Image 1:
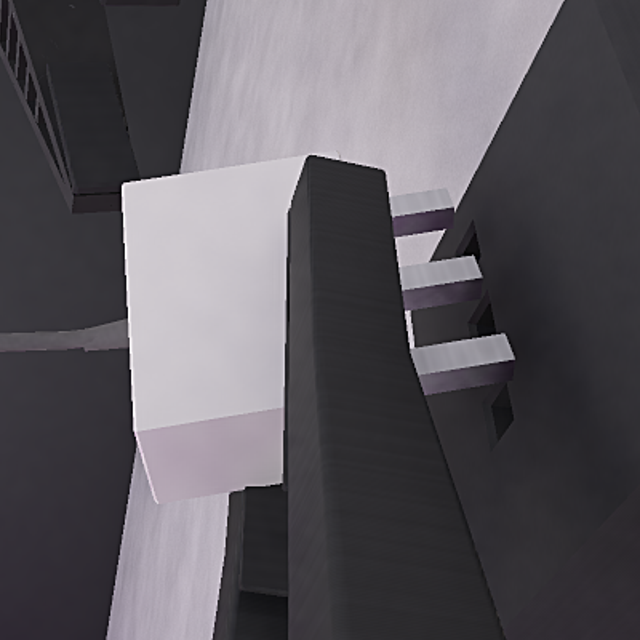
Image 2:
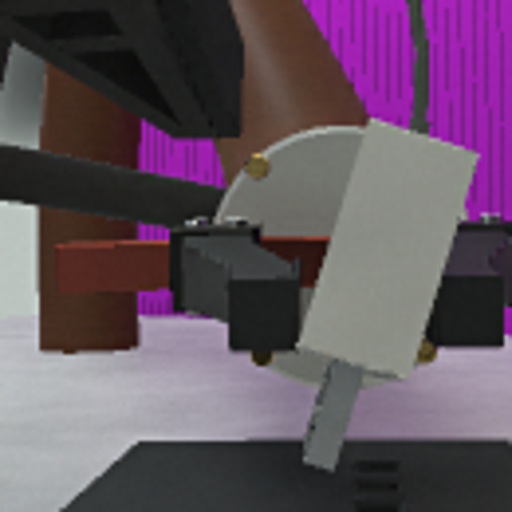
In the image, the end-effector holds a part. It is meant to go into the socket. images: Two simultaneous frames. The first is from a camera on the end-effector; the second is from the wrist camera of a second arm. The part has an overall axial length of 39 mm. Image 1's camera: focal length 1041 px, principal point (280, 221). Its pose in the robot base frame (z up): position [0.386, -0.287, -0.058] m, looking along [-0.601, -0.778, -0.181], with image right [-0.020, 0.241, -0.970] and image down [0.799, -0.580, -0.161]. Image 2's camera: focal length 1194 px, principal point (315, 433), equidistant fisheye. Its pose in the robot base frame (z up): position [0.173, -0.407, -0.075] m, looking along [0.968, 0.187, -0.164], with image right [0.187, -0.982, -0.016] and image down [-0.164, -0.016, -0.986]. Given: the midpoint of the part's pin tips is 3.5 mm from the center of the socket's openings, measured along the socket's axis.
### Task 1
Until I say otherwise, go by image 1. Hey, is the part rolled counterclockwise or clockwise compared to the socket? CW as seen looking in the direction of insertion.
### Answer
counterclockwise

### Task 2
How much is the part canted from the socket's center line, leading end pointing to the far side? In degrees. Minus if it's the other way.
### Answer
-8

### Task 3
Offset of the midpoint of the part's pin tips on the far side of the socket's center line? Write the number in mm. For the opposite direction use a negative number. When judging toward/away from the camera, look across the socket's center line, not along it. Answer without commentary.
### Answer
-5.3

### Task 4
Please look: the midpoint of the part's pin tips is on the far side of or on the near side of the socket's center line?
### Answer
near side

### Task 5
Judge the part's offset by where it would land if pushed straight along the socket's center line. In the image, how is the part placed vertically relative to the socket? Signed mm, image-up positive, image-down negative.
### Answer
+5.8 mm

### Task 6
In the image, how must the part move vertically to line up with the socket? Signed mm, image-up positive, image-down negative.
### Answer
-5.8 mm

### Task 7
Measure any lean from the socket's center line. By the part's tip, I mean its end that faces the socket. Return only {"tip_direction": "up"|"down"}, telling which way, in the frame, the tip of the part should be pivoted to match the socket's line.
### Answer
{"tip_direction": "down"}

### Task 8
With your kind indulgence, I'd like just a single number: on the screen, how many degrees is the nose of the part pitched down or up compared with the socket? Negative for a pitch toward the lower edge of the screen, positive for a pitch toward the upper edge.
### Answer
+18°

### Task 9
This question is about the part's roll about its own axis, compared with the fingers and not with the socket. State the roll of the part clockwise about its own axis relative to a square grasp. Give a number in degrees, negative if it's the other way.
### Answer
-1
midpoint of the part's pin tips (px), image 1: (477, 277)
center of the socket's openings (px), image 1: (481, 327)
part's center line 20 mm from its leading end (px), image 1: (306, 304)
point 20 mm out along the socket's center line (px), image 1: (321, 303)
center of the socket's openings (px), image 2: (377, 484)
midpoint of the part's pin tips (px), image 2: (315, 458)
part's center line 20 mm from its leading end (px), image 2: (363, 307)
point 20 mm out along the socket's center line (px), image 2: (376, 327)
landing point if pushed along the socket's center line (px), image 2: (316, 485)
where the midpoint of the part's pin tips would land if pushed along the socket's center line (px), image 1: (505, 281)

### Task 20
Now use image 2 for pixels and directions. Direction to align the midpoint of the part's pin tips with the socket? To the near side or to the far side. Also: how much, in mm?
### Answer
0.5 mm to the far side

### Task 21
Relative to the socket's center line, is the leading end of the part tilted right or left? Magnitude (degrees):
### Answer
18 degrees left

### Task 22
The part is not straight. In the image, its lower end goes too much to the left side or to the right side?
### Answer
left
